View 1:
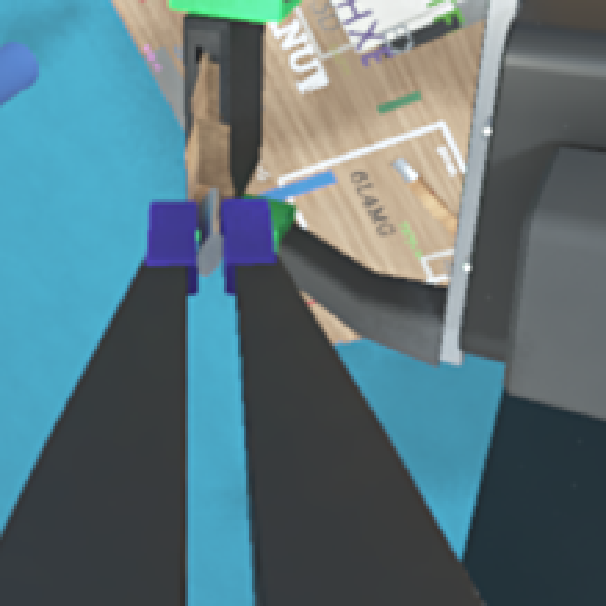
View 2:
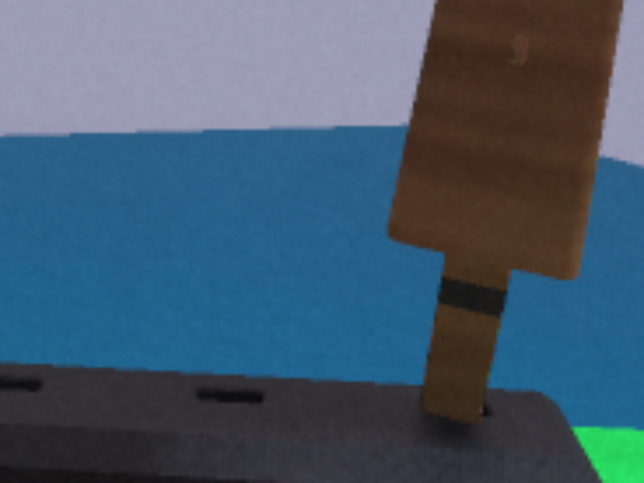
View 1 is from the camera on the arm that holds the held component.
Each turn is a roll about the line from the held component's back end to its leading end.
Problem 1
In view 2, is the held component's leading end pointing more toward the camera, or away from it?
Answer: Away
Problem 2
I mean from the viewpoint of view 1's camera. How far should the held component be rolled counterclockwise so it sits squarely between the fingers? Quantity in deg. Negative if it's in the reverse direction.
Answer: +16.4
